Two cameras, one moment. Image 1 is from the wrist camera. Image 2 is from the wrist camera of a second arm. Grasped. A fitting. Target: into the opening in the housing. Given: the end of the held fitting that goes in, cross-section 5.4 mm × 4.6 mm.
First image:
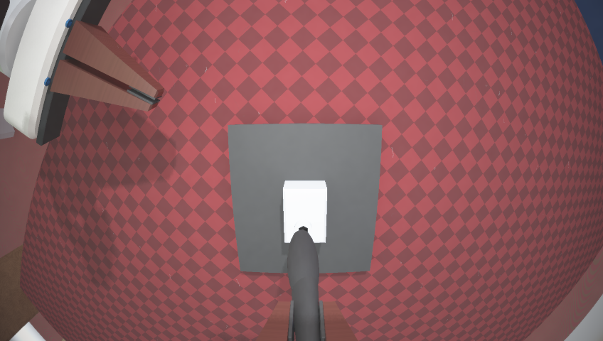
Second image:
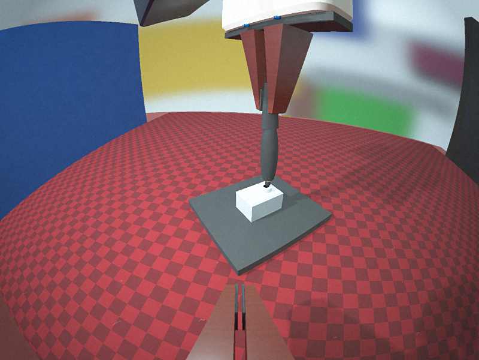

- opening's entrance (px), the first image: x=303, y=230
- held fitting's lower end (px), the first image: x=301, y=233
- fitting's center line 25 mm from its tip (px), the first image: x=302, y=255
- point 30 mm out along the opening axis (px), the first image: x=303, y=257
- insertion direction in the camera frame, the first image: [-0.01, -0.21, 0.98]
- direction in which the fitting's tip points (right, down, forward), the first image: [-0.04, -0.21, 0.98]
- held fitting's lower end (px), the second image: x=267, y=184
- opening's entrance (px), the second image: x=266, y=186
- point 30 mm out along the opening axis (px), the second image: x=268, y=156
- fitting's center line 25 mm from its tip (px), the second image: x=268, y=159
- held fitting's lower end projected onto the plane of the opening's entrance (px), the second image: x=267, y=186
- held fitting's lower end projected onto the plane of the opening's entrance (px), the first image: x=301, y=231
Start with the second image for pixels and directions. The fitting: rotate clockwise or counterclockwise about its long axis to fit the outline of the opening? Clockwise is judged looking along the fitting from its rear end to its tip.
counterclockwise
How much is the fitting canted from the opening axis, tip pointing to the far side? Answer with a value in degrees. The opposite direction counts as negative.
-2
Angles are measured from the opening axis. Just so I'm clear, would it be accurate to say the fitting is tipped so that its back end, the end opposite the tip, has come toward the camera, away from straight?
No
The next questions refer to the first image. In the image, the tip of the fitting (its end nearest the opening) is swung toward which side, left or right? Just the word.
left
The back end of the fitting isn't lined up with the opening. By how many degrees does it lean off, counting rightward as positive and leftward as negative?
+2°
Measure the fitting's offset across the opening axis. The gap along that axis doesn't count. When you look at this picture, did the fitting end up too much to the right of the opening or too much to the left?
left
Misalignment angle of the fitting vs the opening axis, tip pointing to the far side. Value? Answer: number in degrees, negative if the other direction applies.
0
